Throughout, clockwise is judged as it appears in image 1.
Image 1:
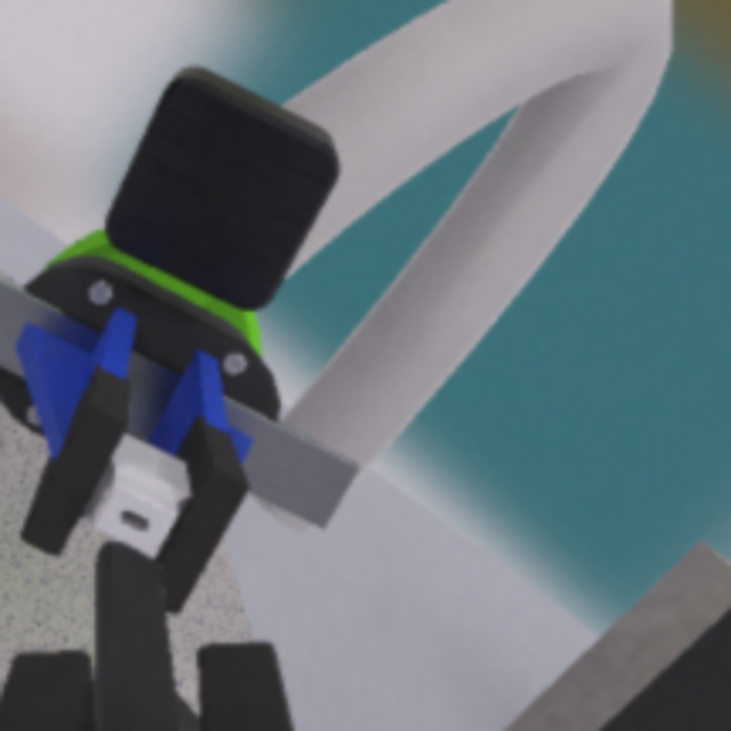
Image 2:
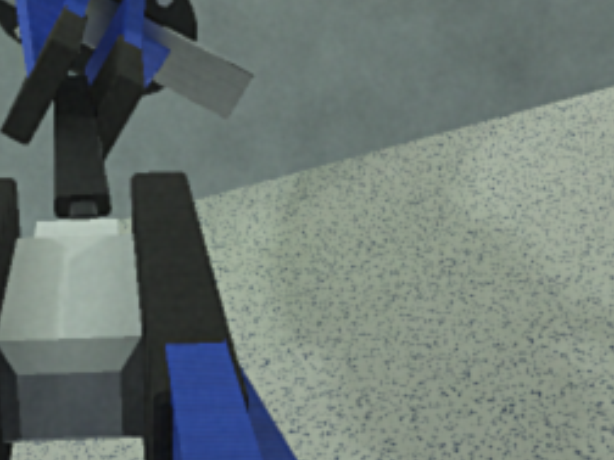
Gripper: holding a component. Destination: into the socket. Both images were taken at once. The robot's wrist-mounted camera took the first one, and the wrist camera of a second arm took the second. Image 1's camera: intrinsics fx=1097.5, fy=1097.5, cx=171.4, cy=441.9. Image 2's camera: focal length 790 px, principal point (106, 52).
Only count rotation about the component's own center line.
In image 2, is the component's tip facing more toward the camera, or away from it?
toward
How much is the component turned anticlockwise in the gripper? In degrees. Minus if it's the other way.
-30.7
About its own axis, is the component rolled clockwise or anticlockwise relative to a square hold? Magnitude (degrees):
30.7 degrees clockwise
